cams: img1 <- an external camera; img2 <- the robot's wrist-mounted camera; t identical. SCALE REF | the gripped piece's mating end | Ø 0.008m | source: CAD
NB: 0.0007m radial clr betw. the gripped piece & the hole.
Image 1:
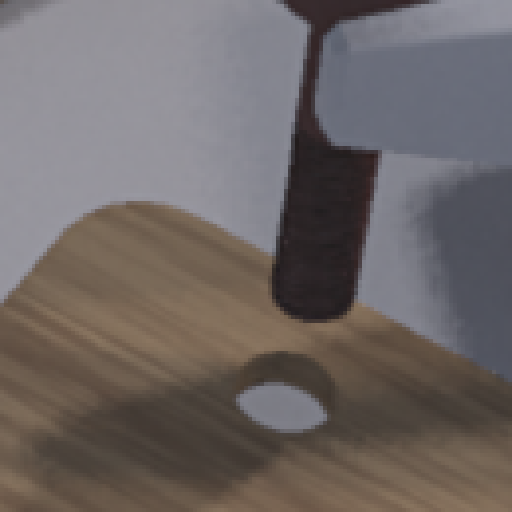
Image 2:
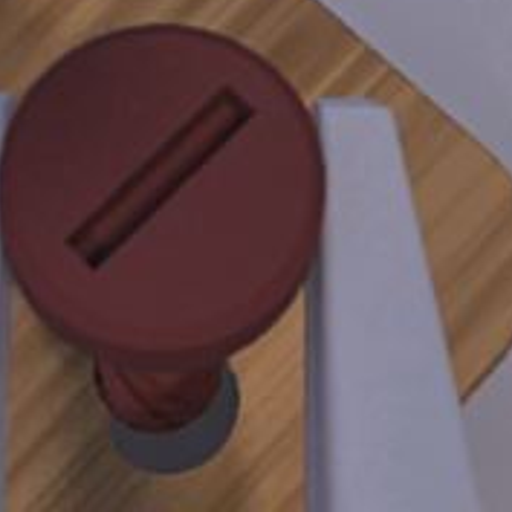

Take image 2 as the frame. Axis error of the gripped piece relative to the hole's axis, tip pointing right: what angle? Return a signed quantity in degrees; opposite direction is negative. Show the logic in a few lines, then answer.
Tip at (157, 369)
30 mm back along its center line: (160, 238)
If it were straight, that would be at (86, 239)
The difference has a component of 73.1 px right
At about 20.0 px/mm, that's 73.1 / 20.0 = 3.7 mm
Its tail end leans asin(3.7 / 30) = 7° that way, so its tip points left
Final answer: -7
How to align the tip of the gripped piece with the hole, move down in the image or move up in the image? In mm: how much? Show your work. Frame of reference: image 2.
Tip at (157, 369), hole at (168, 399)
Gap along the axis ≈ 12.6 mm
Pushed straight in, it lands at (180, 410)
Its miss has a component of 10.9 px down in the image
Scale that way ≈ 15.55 px/mm
Offset = 10.9 / 15.55 = 0.7 mm
Final answer: Up, 0.7 mm
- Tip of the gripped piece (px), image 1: (312, 295)
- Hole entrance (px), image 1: (286, 391)
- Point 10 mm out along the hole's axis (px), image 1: (302, 321)
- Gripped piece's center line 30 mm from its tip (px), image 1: (355, 29)
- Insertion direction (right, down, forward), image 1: [-0.04, 0.53, 0.84]
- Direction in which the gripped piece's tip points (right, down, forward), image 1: [-0.02, 0.63, 0.77]
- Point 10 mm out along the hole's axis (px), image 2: (150, 367)
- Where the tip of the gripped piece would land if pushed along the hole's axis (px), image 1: (291, 383)
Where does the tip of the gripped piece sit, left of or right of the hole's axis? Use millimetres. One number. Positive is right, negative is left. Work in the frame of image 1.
0.3
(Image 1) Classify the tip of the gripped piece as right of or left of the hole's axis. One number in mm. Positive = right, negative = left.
0.3
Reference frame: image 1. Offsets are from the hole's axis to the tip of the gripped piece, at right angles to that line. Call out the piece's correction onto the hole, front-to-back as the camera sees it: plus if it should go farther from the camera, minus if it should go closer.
-1.0 mm
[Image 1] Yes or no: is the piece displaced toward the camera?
No
